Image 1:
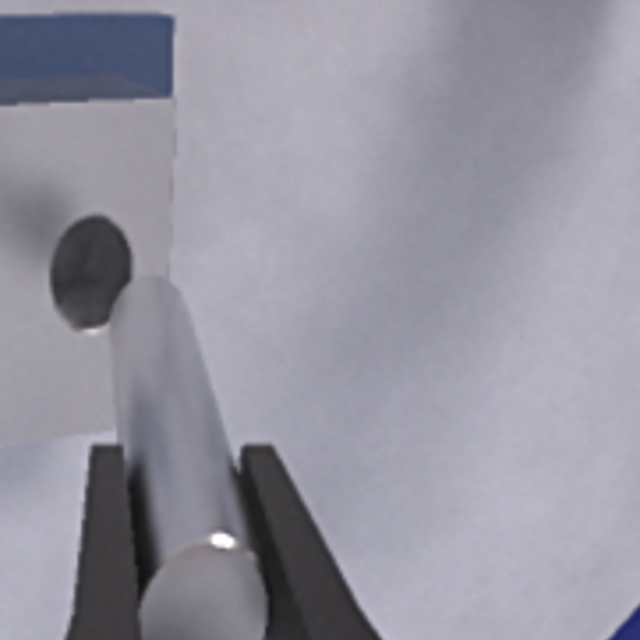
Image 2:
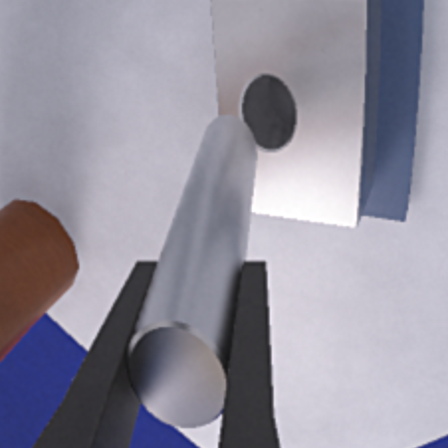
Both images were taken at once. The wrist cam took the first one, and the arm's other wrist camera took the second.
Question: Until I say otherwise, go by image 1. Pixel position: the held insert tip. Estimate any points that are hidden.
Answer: [149, 331]

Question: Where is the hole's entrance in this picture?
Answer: [94, 275]

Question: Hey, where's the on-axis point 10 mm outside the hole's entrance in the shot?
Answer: [107, 290]

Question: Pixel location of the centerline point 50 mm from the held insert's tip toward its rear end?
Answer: [173, 456]

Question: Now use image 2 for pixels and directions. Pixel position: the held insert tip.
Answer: [229, 153]

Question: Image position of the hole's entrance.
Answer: [267, 114]

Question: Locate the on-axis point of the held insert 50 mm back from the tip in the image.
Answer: [208, 244]

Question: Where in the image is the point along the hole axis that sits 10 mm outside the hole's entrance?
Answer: [258, 122]

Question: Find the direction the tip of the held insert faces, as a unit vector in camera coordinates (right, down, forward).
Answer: [0.09, -0.58, 0.81]

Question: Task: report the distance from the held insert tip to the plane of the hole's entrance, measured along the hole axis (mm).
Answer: 36.6 mm

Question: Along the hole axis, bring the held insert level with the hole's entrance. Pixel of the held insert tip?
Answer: [268, 116]

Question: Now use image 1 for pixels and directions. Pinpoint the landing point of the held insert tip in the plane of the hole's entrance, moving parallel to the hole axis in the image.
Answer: [92, 271]

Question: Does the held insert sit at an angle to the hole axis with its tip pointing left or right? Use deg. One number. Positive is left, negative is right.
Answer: -16.9

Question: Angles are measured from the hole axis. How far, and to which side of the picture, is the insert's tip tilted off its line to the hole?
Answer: 16.9° to the right

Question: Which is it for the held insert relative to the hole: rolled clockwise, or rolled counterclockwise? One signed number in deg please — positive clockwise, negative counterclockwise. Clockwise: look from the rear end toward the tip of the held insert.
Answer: 0.0

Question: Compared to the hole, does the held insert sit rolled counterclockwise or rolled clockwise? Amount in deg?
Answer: 0.0 degrees

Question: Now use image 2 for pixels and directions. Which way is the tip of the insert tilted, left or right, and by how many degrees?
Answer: Left, 16.9 degrees

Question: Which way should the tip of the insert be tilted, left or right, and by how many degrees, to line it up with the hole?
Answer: Right, 16.9 degrees
